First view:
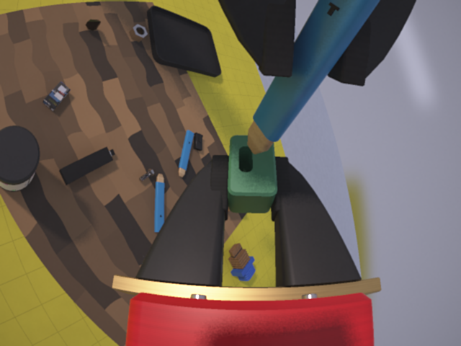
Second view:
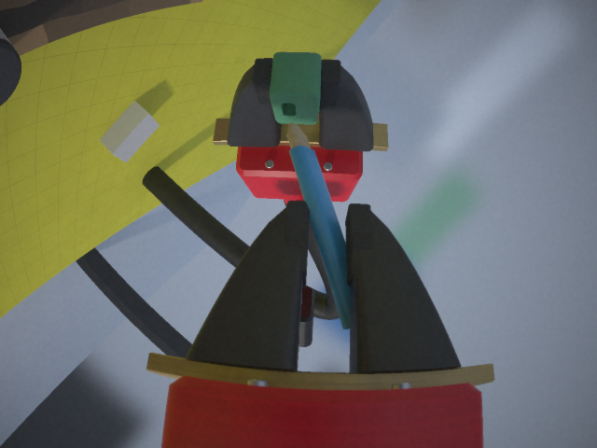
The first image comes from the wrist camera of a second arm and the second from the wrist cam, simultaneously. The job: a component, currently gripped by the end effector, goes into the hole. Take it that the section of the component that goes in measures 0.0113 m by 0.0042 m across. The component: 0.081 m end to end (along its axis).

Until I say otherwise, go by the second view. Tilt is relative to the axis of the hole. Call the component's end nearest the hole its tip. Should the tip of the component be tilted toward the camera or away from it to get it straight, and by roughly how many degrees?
Toward the camera, 7.6°
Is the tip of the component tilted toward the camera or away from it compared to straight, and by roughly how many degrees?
Away from the camera, 7.6°
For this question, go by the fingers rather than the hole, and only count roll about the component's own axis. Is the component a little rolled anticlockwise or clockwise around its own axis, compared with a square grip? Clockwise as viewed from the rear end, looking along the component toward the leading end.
Anticlockwise
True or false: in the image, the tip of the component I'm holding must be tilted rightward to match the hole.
True
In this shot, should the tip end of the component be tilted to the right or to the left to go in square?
It should be tilted to the right.
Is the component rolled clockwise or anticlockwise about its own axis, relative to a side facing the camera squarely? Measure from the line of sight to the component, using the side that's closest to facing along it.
Anticlockwise
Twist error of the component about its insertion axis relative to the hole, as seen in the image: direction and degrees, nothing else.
counterclockwise 30.4°
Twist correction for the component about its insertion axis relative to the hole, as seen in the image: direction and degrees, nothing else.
clockwise 30.4°
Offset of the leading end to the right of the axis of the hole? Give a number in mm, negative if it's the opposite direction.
2
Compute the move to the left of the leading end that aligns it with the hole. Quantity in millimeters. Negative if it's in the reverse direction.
2
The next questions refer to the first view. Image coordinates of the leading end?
[252, 148]
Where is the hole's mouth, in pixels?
[245, 158]
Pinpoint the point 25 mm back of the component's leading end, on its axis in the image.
[282, 102]
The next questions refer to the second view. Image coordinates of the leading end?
[293, 125]
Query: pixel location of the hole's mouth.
[288, 109]
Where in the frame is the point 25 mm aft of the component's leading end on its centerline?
[311, 180]
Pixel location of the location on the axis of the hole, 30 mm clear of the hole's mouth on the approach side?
[284, 179]
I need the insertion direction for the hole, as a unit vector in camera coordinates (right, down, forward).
[0.05, -1.00, 0.08]
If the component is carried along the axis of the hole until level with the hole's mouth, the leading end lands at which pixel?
[294, 109]
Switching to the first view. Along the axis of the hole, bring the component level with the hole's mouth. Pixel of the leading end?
[251, 158]
